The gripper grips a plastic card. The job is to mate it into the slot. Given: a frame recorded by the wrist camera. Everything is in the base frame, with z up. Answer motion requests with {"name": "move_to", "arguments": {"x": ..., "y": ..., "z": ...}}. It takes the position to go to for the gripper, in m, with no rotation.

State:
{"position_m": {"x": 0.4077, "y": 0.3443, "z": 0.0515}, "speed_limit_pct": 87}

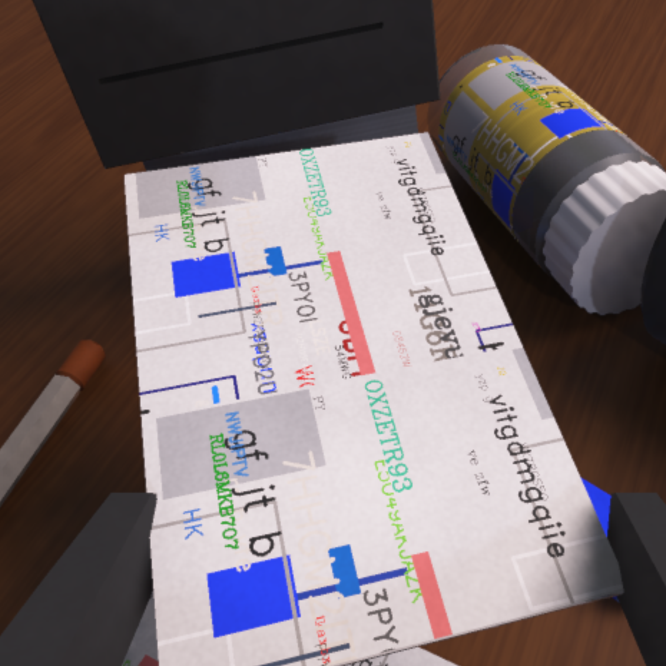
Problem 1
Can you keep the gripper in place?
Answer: {"name": "move_to", "arguments": {"x": 0.4077, "y": 0.3443, "z": 0.0515}}
